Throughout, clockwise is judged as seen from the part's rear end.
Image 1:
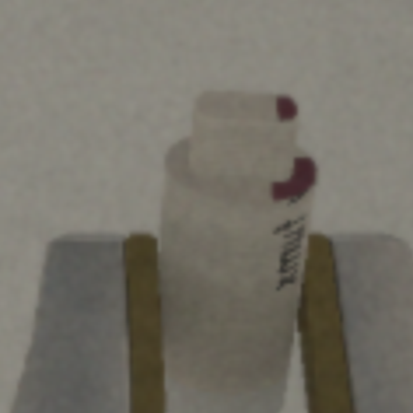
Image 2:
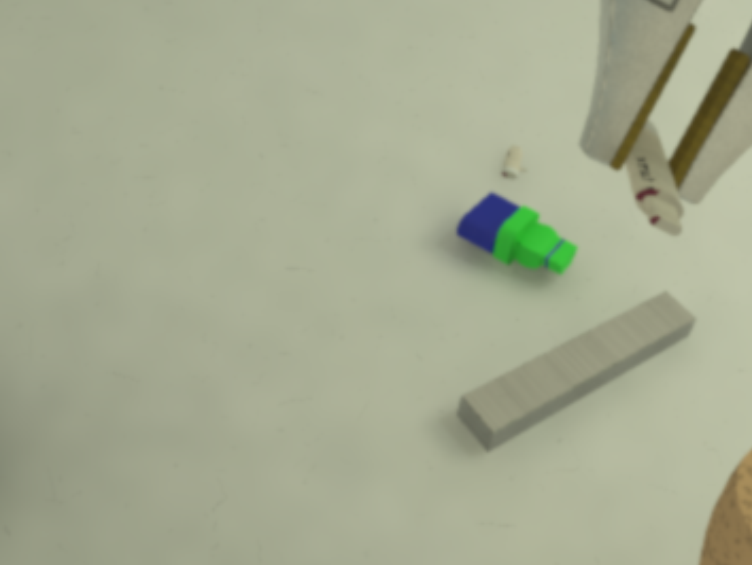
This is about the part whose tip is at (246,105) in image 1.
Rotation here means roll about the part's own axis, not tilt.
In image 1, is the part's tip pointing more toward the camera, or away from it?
Toward
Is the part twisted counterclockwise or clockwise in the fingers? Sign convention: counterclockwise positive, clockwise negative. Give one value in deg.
4
